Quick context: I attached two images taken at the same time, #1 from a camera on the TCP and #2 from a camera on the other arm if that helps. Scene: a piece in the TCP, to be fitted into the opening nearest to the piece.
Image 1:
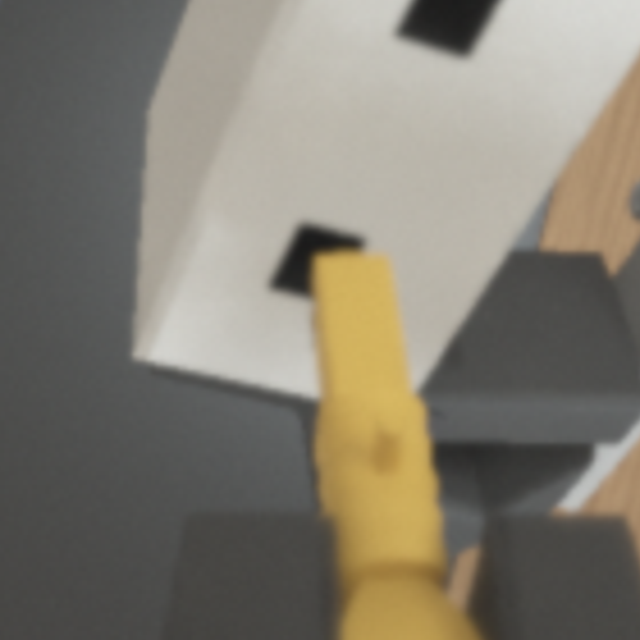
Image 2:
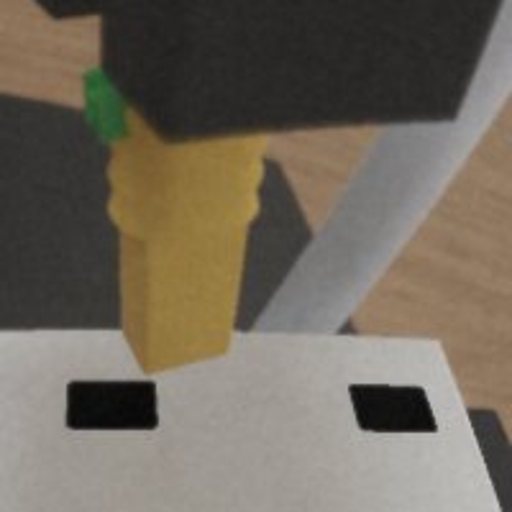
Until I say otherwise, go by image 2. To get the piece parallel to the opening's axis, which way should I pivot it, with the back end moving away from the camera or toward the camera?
away
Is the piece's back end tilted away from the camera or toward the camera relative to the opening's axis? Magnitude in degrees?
3 degrees toward
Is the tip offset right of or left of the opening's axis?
right
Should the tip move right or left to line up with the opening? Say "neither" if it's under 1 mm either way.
left
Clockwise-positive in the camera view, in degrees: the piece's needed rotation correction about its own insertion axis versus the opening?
19°
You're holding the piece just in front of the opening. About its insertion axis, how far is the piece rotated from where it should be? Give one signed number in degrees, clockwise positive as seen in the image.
-19°
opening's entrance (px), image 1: (316, 264)
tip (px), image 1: (349, 288)
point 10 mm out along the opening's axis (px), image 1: (322, 358)
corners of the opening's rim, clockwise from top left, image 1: (300, 220), (368, 238), (332, 305), (266, 289)
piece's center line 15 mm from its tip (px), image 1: (372, 457)
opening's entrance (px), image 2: (111, 403)
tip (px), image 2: (174, 342)
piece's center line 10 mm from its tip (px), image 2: (181, 241)
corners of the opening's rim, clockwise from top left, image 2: (68, 380), (154, 380), (157, 428), (66, 428)
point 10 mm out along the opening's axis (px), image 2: (113, 314)
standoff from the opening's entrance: 7.4 mm
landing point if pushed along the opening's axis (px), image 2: (168, 406)
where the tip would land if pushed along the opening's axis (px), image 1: (343, 220)
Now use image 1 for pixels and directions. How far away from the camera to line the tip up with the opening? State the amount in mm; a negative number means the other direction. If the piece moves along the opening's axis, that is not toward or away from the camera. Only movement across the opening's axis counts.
4.2
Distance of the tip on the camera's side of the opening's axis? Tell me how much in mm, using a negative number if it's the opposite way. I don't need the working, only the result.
4.2
